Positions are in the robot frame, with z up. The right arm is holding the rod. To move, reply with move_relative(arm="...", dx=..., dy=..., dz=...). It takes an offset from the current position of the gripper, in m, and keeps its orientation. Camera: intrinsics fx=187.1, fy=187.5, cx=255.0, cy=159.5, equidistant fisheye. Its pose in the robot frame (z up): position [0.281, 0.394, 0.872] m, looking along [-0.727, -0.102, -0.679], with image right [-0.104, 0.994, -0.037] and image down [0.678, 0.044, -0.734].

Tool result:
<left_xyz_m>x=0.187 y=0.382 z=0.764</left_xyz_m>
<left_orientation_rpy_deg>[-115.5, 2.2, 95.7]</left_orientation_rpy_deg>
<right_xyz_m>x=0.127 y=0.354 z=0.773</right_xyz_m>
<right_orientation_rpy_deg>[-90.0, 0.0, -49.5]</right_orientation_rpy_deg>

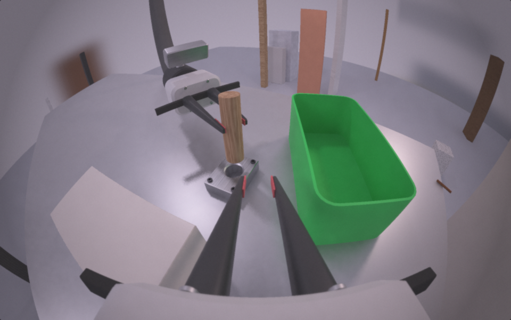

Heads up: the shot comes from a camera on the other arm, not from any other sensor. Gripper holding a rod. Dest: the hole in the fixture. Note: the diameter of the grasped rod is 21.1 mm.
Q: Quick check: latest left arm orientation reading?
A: [-115.5, 2.2, 95.7]
